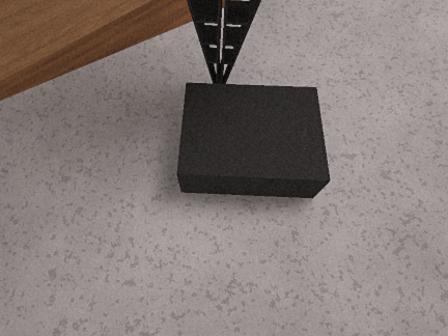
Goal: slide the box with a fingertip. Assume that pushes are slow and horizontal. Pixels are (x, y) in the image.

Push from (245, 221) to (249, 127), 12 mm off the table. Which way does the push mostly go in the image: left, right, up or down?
up

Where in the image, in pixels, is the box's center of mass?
(248, 139)

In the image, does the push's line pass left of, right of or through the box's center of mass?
Through it

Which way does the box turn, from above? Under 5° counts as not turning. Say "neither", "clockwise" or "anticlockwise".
neither
